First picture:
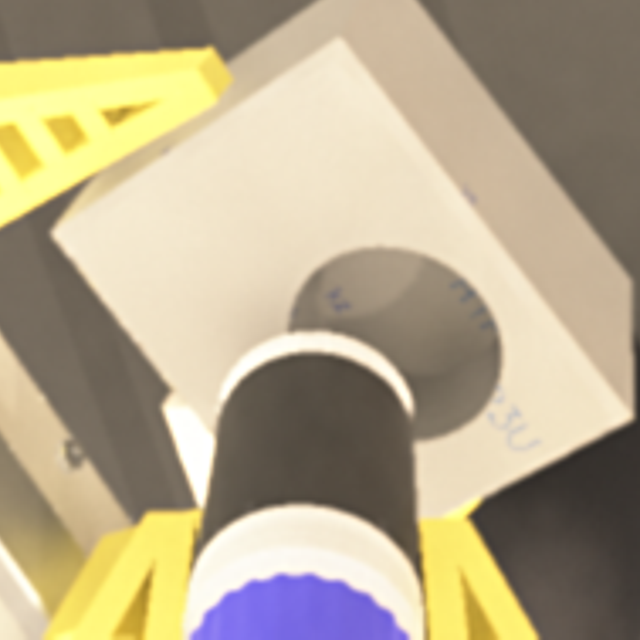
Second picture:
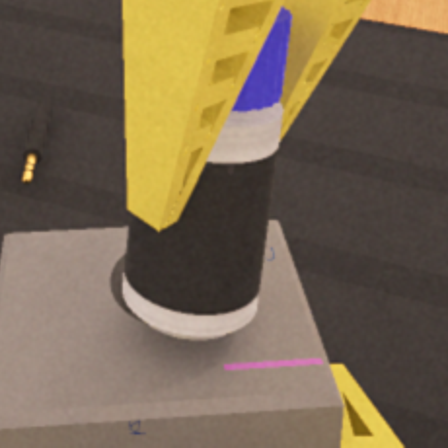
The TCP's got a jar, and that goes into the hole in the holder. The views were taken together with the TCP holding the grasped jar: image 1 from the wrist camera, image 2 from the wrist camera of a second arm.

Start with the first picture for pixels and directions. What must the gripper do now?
Swing the jar's tail end 10° left, pivoting on its leading end. Move the jar 6 mm right and 8 mm to the near side. Then guide it straight in.
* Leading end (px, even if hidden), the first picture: (316, 407)
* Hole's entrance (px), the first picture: (393, 345)
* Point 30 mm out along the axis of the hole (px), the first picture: (340, 541)
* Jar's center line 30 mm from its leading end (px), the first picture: (304, 627)
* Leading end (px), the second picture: (188, 305)
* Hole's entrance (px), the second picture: (180, 279)
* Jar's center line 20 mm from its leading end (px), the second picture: (202, 183)
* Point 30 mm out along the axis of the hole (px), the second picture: (180, 116)
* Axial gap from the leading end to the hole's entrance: 3 mm
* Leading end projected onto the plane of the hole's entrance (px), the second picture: (188, 322)
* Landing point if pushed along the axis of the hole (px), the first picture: (322, 389)
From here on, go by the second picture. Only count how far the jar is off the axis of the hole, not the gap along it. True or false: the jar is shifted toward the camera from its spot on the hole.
True
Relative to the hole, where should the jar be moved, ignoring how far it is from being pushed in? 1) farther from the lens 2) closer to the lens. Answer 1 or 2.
1
